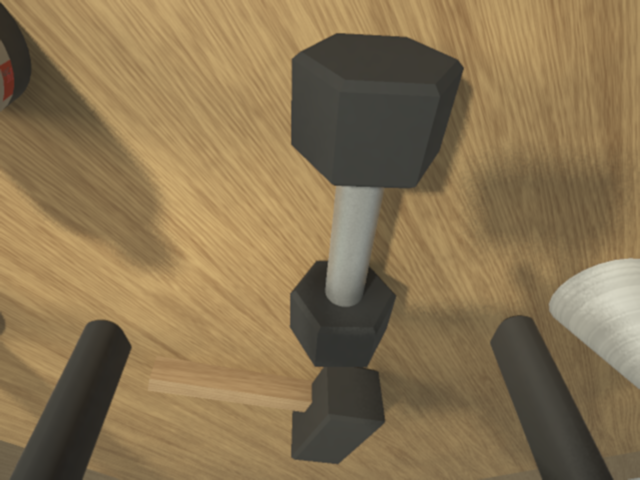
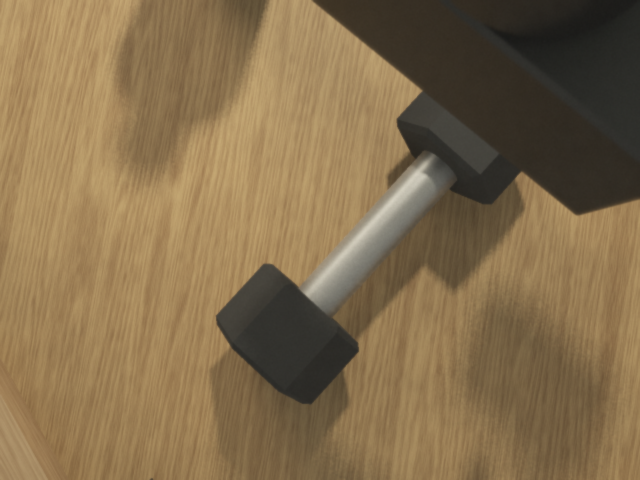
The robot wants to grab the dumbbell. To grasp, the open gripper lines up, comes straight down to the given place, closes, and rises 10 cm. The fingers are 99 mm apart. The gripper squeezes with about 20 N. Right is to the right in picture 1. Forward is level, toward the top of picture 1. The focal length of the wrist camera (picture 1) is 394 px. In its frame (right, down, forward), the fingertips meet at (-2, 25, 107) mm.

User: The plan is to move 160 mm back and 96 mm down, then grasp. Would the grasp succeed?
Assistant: No

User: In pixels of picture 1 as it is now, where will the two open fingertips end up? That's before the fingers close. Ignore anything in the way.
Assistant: (245, 346) and (381, 344)

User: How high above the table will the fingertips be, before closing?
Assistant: 34 mm

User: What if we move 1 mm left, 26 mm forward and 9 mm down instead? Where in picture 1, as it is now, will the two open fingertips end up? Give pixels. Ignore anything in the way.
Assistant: (101, 240) and (510, 237)

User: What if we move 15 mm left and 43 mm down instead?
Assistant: (126, 230) and (410, 228)

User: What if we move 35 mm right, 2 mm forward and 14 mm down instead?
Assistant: (262, 290) and (595, 287)
